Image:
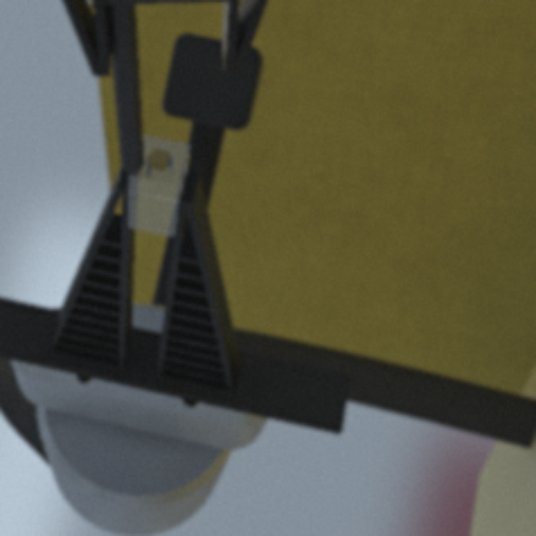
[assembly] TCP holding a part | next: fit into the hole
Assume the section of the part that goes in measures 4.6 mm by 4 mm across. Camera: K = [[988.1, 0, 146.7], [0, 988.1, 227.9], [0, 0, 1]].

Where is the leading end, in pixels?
(132, 165)

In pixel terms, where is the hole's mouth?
(159, 159)

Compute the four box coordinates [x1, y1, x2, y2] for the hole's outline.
[147, 149, 172, 171]

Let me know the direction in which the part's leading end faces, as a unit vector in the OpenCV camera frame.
[0.03, 0.52, 0.85]

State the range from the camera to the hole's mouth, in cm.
19.3 cm

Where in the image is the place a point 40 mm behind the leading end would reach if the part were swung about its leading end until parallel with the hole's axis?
(136, 41)

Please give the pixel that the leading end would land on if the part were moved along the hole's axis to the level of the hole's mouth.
(132, 168)

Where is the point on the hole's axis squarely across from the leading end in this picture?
(160, 156)

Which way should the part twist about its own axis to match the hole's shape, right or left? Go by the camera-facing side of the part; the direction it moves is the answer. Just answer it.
left

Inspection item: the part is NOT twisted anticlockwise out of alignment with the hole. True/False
False

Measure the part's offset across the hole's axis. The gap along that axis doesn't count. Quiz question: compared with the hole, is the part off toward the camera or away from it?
Toward it

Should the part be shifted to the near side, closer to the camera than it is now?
No

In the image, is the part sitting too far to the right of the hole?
No

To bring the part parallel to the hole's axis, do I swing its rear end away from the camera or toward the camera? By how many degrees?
toward, 6°

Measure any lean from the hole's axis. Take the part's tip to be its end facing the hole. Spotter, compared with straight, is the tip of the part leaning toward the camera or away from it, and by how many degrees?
Toward the camera, 6°
